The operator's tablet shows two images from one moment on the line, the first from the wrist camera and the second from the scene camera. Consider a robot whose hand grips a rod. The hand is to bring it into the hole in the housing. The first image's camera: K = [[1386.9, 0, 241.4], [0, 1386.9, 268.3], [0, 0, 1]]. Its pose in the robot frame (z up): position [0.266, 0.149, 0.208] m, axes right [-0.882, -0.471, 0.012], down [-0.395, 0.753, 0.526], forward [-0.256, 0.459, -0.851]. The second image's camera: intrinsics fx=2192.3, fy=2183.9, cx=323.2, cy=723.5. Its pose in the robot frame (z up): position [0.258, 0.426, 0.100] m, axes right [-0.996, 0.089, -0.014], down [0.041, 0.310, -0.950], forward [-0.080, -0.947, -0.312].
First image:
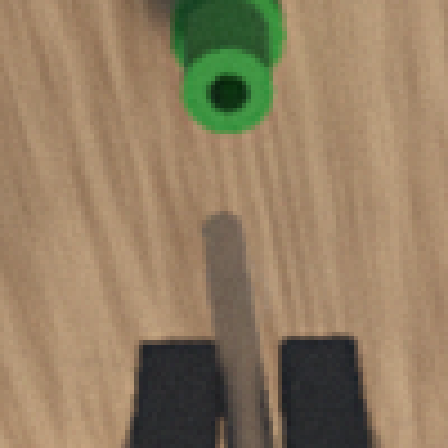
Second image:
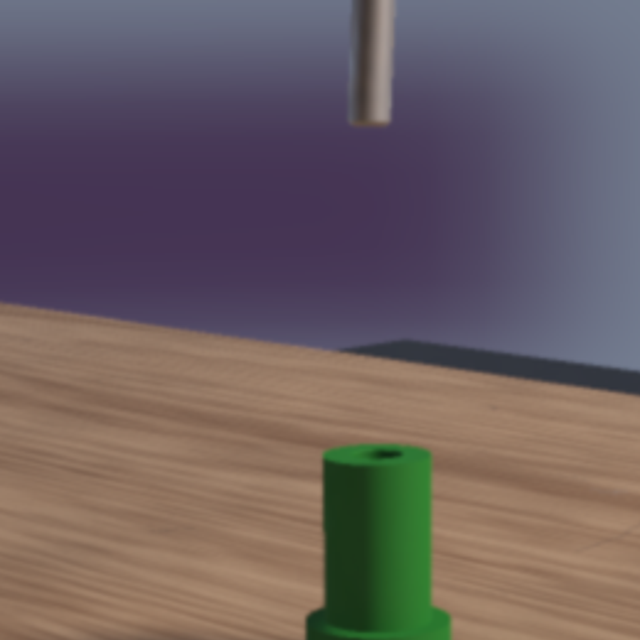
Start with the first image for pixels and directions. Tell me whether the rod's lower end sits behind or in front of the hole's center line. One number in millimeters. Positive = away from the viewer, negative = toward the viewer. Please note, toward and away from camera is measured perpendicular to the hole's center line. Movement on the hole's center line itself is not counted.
-0.1
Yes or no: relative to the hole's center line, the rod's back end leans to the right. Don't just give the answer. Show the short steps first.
Tip at (222, 227)
30 mm back along its center line: (245, 410)
If it were straight, that would be at (222, 412)
The difference has a component of 22.8 px to the right
At about 12.35 px/mm, that's 22.8 / 12.35 = 1.8 mm
Its back end leans asin(1.8 / 30) = 3° that way, so its tip points to the left
=> yes
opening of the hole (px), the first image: (228, 93)
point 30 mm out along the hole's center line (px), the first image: (229, 217)
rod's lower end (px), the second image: (368, 126)
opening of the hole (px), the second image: (376, 454)
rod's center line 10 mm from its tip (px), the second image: (372, 17)
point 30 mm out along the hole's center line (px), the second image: (374, 147)
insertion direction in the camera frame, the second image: [0.01, 0.95, 0.31]
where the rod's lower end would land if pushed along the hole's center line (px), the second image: (371, 454)
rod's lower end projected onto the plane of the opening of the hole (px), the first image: (222, 92)
